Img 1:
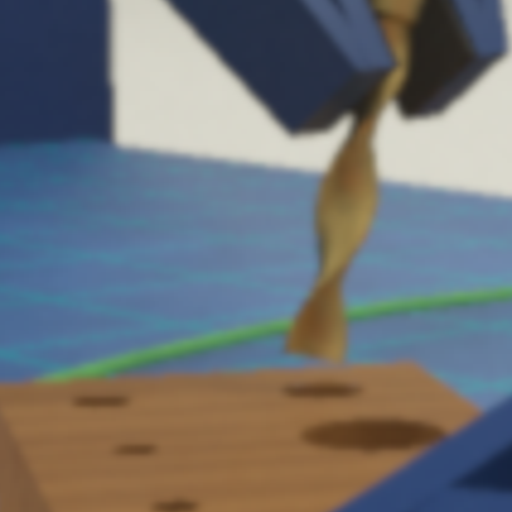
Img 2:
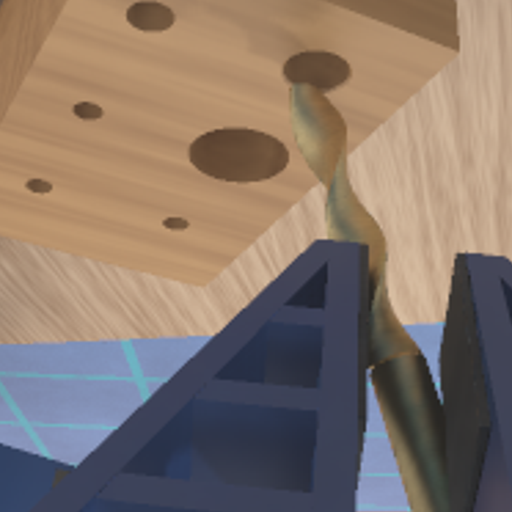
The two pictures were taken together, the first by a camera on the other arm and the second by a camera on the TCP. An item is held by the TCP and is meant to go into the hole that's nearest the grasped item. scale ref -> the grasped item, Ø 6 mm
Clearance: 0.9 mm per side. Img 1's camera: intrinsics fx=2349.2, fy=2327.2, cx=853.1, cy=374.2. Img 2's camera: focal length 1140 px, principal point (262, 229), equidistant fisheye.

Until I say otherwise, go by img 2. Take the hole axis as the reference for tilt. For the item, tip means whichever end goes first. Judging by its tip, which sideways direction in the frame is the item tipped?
Left
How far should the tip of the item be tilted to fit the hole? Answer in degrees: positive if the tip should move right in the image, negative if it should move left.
+16°
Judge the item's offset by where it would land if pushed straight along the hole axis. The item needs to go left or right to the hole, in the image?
Right
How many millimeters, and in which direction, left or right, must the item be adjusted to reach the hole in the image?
1.0 mm, right
